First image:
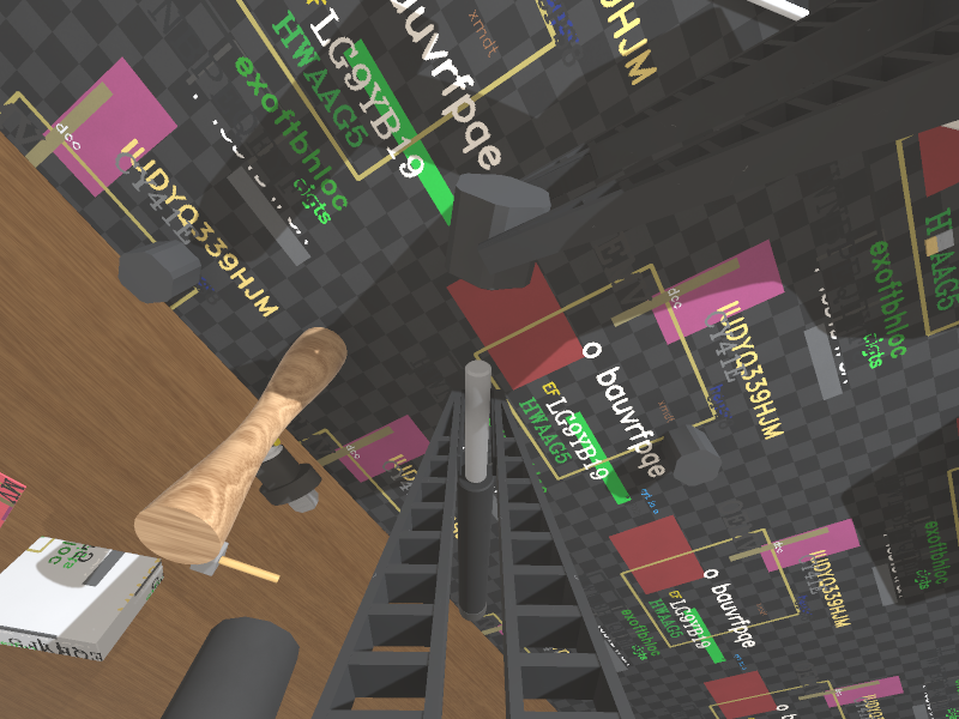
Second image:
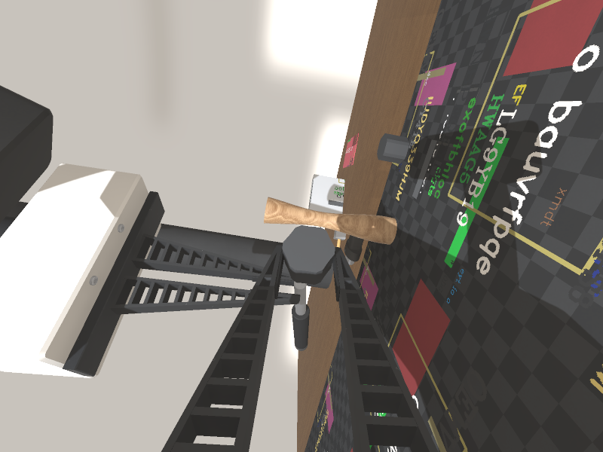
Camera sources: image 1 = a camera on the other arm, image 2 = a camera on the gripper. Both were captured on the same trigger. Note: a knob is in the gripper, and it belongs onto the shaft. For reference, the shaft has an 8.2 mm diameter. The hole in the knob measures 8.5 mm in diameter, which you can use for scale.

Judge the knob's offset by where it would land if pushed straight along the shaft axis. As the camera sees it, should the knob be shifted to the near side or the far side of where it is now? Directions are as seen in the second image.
the far side
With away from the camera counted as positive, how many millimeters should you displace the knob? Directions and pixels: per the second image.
2.3 mm
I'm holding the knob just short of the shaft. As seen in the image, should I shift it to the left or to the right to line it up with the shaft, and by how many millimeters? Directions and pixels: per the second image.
To the left, 4.5 mm
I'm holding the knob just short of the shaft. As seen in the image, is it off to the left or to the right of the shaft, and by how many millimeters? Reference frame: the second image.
To the right, 4.5 mm
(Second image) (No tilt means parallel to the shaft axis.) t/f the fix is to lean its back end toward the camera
false
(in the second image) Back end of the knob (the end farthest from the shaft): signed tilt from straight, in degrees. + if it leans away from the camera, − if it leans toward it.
-9°
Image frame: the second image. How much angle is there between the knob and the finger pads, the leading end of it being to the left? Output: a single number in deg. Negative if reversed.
0
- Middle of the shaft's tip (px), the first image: (478, 366)
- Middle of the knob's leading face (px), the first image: (488, 268)
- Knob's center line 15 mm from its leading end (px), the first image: (499, 215)
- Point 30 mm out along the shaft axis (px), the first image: (480, 278)
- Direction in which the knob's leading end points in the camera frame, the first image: [-0.17, 0.78, 0.60]
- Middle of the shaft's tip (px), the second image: (300, 282)
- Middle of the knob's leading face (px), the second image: (308, 263)
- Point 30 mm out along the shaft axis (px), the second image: (299, 259)
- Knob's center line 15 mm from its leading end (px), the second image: (308, 252)
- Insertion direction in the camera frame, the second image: [0.00, 0.58, 0.81]
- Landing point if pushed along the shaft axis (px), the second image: (307, 286)
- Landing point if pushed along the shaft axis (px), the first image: (485, 357)
